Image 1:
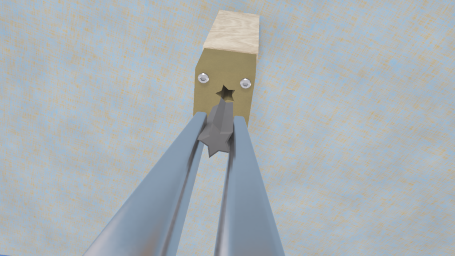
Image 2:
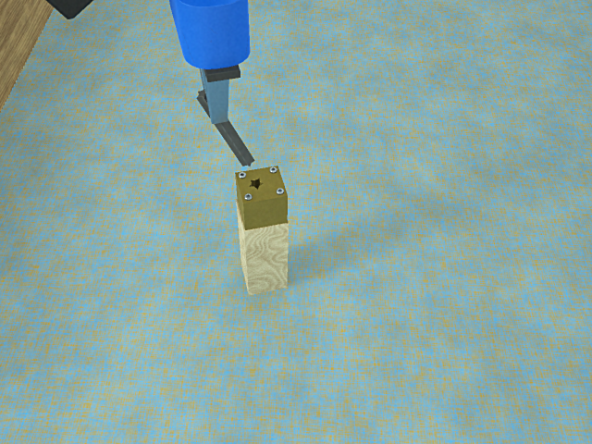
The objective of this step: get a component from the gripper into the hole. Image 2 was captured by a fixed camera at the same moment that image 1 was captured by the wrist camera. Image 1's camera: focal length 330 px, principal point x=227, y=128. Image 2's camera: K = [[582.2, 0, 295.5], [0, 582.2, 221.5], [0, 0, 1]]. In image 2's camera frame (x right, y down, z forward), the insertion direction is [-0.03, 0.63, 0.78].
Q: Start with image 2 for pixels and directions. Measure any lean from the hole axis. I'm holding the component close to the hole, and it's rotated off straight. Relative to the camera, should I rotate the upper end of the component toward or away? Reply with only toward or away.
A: away

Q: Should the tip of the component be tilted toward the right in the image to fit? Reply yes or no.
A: no

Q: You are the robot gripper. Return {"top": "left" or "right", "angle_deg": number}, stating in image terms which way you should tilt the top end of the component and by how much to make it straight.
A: {"top": "right", "angle_deg": 22}

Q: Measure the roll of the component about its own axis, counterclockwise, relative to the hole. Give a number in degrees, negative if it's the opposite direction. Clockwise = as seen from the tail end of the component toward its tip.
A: 1
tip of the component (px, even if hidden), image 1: x=223, y=107
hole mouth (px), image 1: x=225, y=94
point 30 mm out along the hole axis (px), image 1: x=220, y=119
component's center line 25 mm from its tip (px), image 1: x=222, y=114
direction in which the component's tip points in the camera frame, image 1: [0.02, -0.19, 0.98]
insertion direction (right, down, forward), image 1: [0.09, -0.54, 0.84]
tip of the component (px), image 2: x=248, y=162
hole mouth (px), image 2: x=256, y=183
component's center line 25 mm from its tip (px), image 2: x=236, y=143
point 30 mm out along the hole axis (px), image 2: x=255, y=158
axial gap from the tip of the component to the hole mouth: 26 mm
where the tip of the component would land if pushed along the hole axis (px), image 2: x=249, y=183
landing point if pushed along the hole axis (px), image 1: x=227, y=87
